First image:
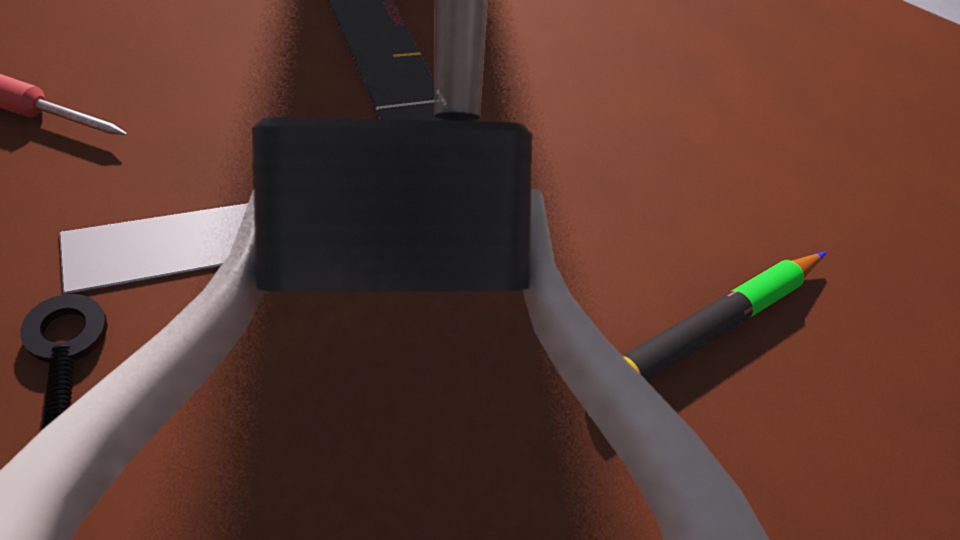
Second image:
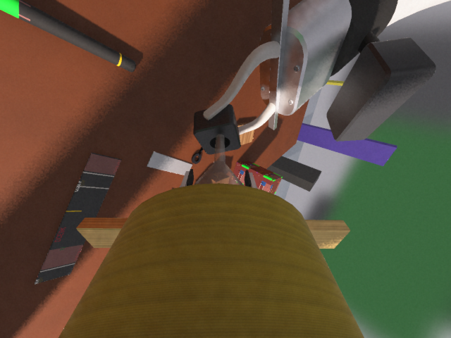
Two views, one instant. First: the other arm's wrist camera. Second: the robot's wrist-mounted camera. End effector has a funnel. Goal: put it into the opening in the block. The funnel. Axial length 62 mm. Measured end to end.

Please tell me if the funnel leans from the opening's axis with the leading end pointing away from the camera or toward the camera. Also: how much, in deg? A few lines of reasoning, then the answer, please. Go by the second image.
Leading end at (220, 136)
30 mm back along its center line: (219, 169)
If it were straight, that would be at (222, 169)
The difference has a component of 0.2 px toward the camera
At about 0.63 px/mm, that's 0.2 / 0.63 = 0.3 mm
Its tail end leans asin(0.3 / 30) = 1° that way, so its leading end points away from the camera
So: Away, 1°
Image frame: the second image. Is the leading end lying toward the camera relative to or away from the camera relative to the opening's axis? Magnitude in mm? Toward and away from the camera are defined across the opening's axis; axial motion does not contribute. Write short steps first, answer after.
The second image: leading end at (220, 136), opening at (220, 143)
The first image: leading end at (457, 116), opening at (383, 132)
Let g be the gap along the axis, d the offset away from the second image's camera, and s the offset to the right in the second image
s ≈ 0.5 mm
In the second image it looks -5.1 mm out along the axis: 0.8 g + 0.6 d = -5.1
In the first image it looks 10.7 mm across the axis (right is positive): -0.96 d - 0.29 s = 10.7
Solving: g = 2.1 mm, d = -11.3 mm
So: Toward, 11.3 mm
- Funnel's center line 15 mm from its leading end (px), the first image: (460, 12)
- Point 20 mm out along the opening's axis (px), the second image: (221, 162)
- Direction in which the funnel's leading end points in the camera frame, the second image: [0.00, -0.88, 0.47]
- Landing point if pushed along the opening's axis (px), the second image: (220, 134)
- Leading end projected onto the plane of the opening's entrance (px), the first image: (457, 131)
